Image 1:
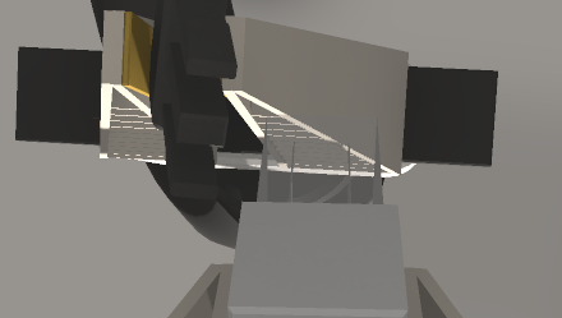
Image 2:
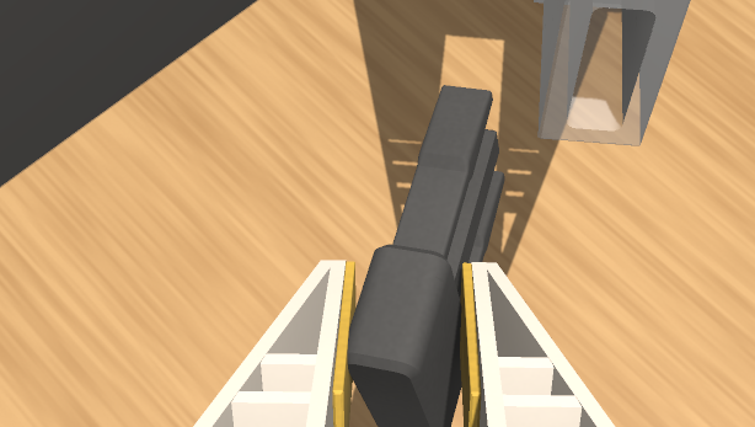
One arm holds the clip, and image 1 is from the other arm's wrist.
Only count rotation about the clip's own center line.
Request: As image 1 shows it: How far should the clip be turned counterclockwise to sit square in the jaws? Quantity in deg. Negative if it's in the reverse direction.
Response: 10

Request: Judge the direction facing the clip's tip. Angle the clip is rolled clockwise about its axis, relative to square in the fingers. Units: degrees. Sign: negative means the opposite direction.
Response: 10
